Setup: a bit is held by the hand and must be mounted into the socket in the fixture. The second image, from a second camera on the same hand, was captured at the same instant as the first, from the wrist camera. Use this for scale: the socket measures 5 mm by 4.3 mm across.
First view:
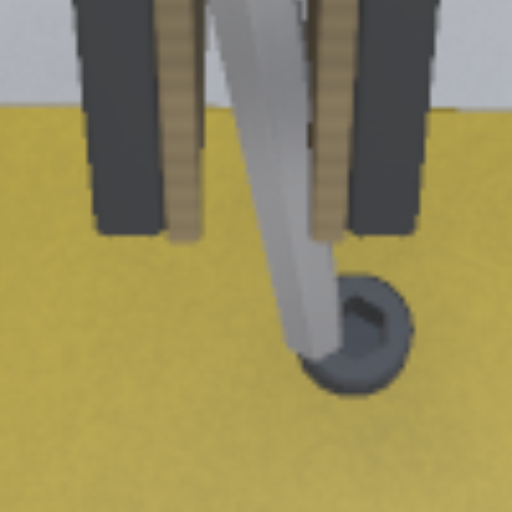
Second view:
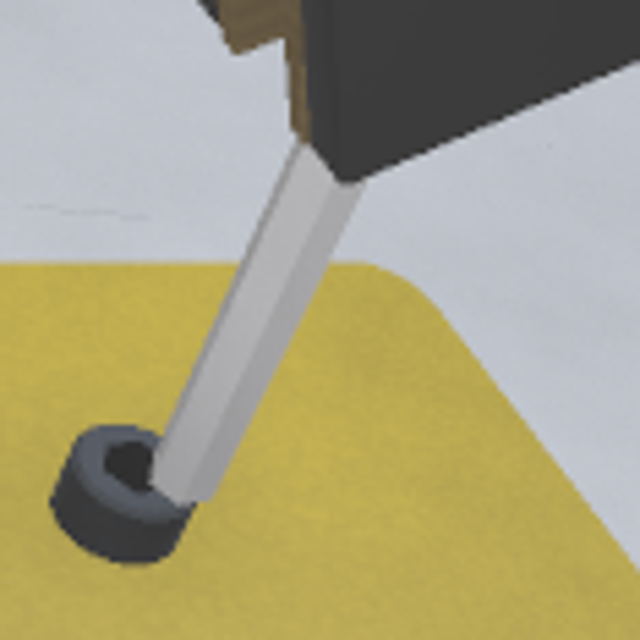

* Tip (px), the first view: (314, 333)
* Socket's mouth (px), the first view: (355, 328)
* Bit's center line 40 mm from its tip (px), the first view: (267, 71)
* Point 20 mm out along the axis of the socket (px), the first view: (373, 251)
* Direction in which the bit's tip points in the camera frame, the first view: [0.09, 0.26, 0.96]
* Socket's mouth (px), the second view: (138, 466)
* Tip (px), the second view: (181, 480)
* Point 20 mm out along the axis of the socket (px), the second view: (257, 211)
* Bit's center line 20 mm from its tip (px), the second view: (292, 245)
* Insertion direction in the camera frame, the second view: [-0.41, 0.73, 0.54]
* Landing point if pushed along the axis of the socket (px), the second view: (171, 500)
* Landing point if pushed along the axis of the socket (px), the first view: (313, 339)
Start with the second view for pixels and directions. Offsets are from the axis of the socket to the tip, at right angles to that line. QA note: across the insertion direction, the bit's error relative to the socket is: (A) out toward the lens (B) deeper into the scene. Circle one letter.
A
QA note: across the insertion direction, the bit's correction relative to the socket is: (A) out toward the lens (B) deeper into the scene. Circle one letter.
B
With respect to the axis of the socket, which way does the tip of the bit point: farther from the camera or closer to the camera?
Farther
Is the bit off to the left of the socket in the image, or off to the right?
It's off to the right.
